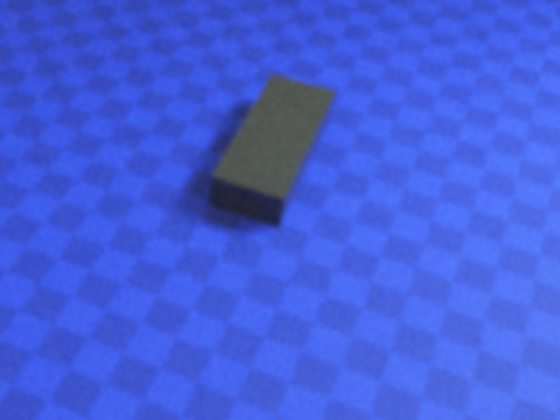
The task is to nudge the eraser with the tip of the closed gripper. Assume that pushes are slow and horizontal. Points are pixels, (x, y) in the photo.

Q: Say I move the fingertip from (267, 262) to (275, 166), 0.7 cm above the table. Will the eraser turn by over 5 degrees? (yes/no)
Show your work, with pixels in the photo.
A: In the photo, it goes mostly up.
The center of mass is at (275, 145).
The push's line passes through the center of mass.
Pushing up, through the center of mass, slides it with almost no turn.
Answer: no
